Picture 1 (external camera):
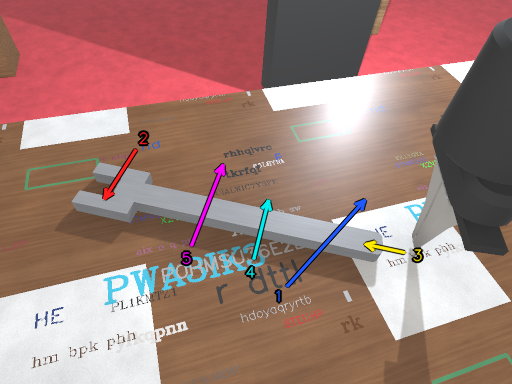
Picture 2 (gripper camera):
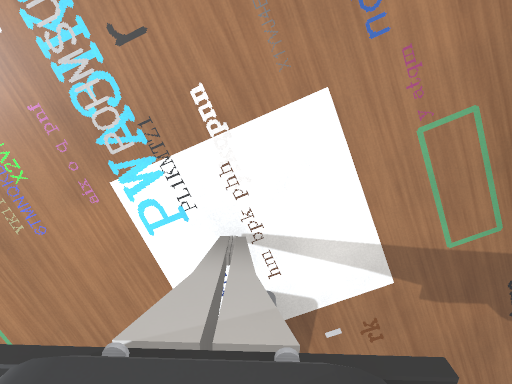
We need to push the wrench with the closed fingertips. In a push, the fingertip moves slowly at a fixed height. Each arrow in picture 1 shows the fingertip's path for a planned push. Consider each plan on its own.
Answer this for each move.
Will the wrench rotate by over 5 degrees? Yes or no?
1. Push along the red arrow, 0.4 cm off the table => Yes
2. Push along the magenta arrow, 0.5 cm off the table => Yes
